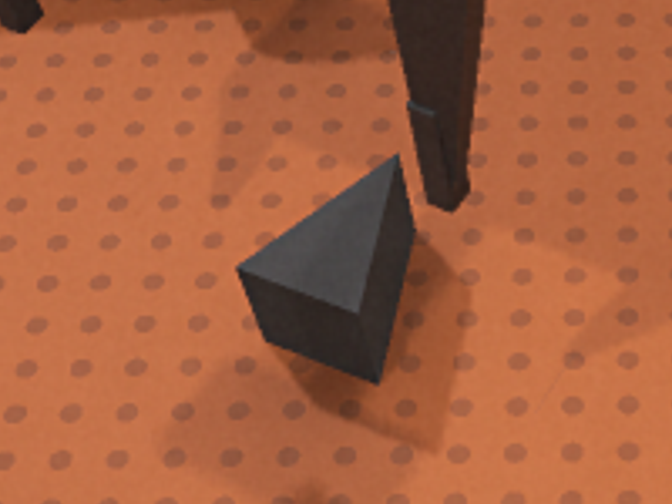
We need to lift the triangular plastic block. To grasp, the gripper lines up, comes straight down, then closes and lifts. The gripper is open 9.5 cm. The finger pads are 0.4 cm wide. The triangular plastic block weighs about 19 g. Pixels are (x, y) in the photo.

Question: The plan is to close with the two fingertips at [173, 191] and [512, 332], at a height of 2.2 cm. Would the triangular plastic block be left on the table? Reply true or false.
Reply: false
